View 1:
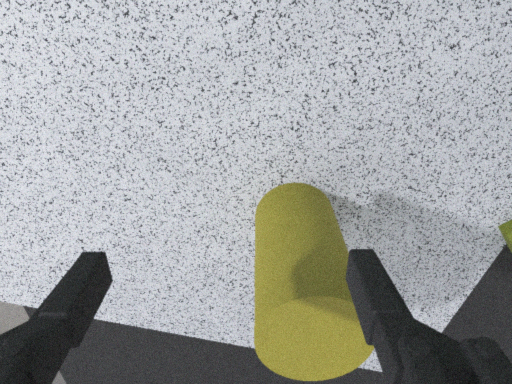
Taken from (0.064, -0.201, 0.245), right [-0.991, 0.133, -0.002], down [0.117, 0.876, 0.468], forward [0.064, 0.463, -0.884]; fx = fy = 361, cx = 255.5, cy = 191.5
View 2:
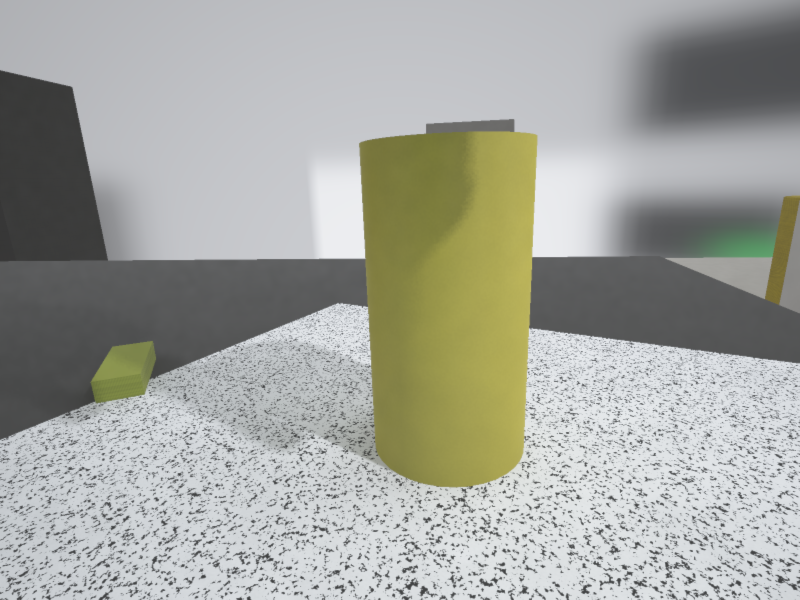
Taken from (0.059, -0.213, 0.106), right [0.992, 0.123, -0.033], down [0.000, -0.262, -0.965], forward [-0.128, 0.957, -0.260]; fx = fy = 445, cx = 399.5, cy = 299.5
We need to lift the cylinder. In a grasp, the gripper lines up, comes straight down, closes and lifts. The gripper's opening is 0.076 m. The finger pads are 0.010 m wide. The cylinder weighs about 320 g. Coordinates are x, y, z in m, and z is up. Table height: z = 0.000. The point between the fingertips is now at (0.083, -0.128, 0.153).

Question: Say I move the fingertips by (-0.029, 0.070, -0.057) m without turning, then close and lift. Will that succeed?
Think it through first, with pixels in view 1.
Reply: Open fingertips: (239, 293) and (379, 291)
Their height above the table: 0.096 m
Way in: clear.
The fingers overlap it by 0.023 m from their tips.
Width at the pads: 0.060 m
Once gripped, the pads press on it about 10° from head-on.
Weight: about 320 g
Center of mass: (302, 265), 0.011 m horizontally from the middle of where it's gripped
The pads can hold that.
Answer: Yes

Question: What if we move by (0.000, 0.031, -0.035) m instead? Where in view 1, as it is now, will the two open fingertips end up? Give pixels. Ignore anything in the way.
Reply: (160, 270) and (330, 269)

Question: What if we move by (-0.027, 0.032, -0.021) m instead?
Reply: (216, 285) and (402, 284)
